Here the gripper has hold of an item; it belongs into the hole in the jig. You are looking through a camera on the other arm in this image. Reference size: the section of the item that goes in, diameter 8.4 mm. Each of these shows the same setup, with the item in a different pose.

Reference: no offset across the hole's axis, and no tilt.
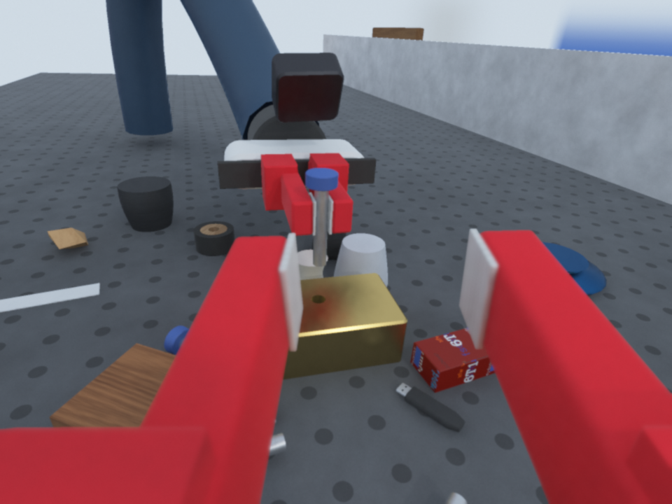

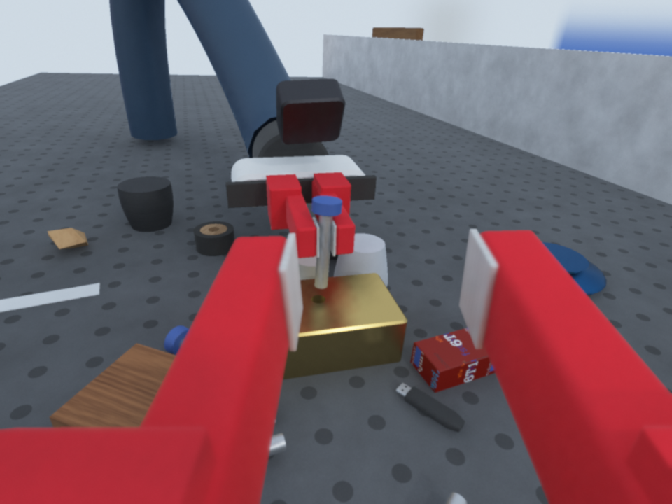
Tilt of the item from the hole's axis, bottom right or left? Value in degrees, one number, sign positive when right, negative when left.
-2
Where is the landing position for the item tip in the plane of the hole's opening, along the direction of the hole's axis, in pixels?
(320, 295)

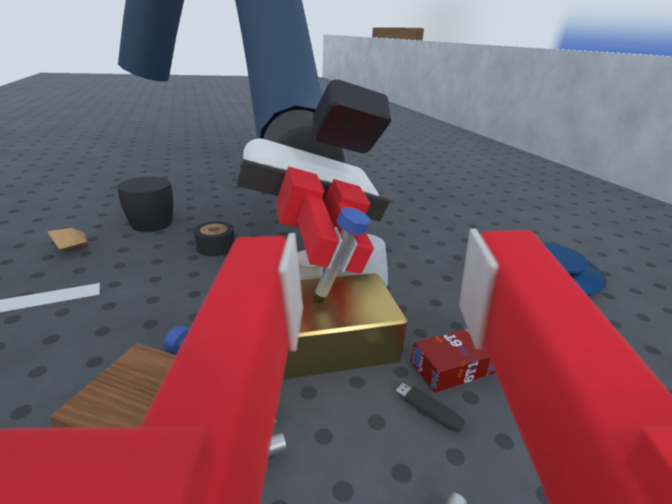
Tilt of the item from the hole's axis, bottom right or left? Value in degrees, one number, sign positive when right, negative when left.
-18
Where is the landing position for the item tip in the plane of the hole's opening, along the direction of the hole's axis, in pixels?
(321, 301)

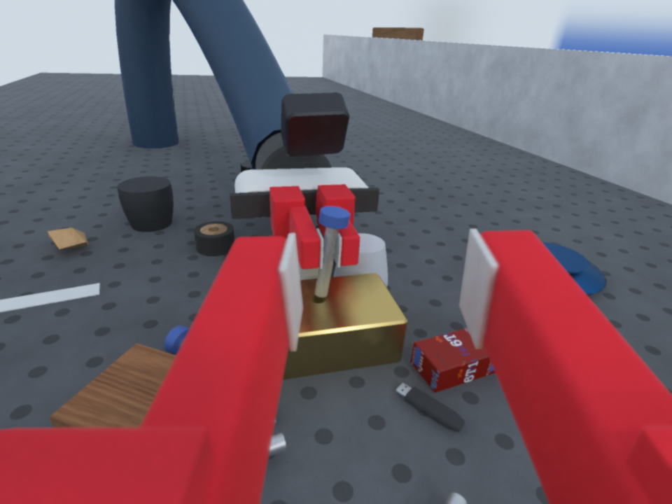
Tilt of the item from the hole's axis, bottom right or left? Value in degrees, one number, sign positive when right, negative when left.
-7
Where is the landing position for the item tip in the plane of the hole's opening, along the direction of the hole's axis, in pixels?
(320, 296)

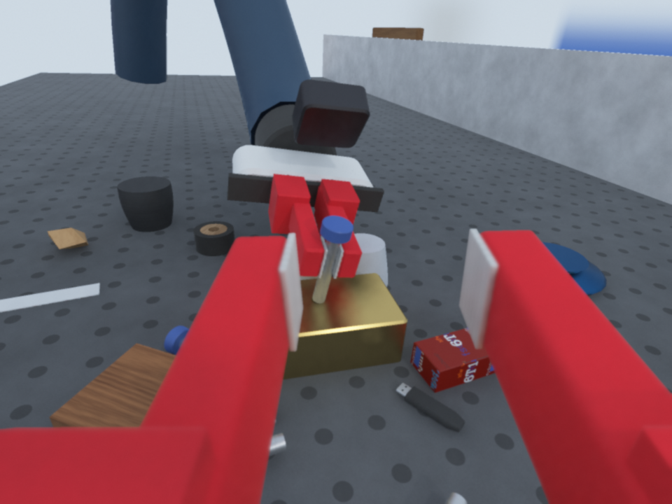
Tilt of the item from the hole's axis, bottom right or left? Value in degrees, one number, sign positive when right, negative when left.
-10
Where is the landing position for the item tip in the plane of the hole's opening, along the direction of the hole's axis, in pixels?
(318, 300)
